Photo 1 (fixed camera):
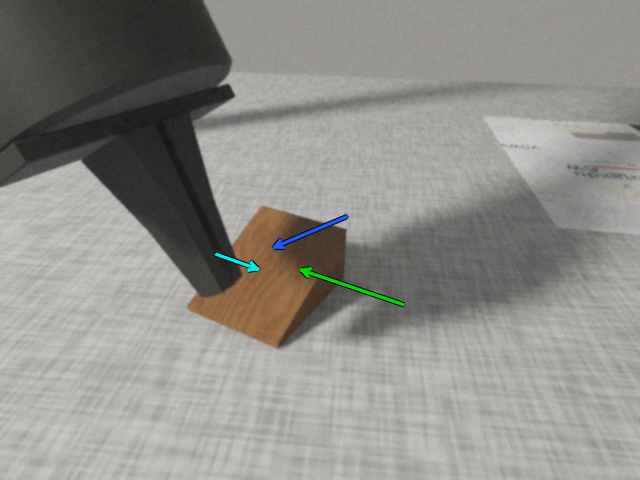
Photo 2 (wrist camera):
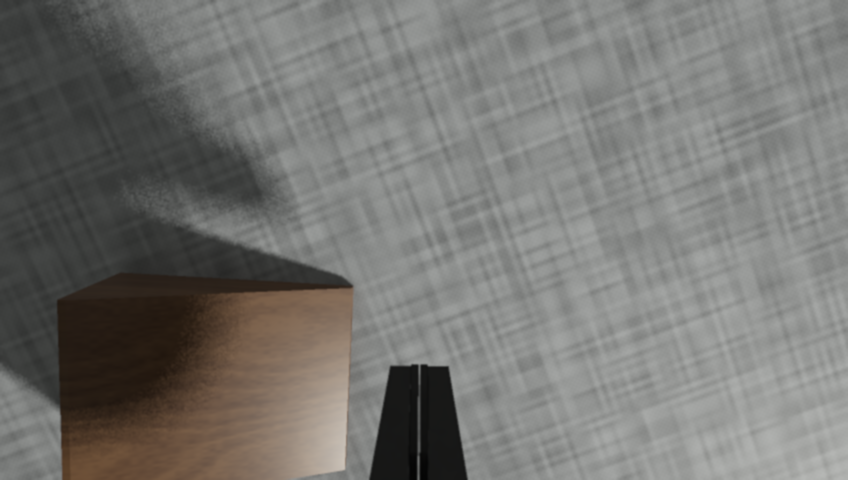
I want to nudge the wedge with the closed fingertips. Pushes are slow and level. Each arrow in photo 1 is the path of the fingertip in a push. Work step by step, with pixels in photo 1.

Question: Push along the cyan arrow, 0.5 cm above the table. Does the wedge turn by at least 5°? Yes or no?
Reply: Center of mass: (279, 268)
Path: (216, 254) to (257, 268)
The line of the push goes through the center of mass.
That leaves almost no lever to turn it.
Answer: No
